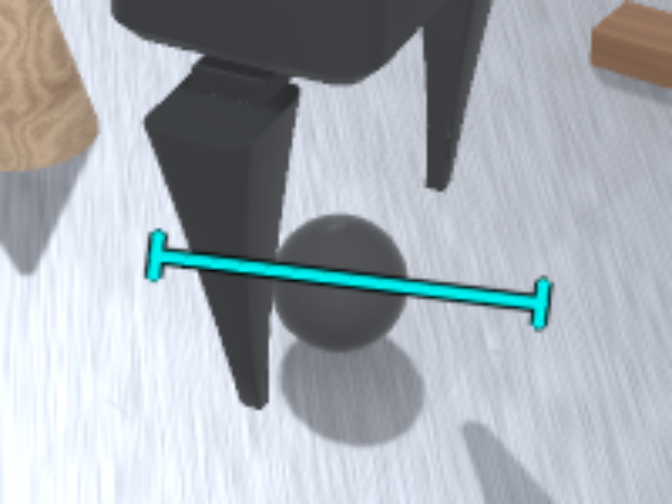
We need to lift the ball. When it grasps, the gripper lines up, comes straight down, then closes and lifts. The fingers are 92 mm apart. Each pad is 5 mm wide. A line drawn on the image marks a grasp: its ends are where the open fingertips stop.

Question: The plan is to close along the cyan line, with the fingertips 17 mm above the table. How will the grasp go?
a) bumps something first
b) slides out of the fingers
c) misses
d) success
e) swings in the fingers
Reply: d
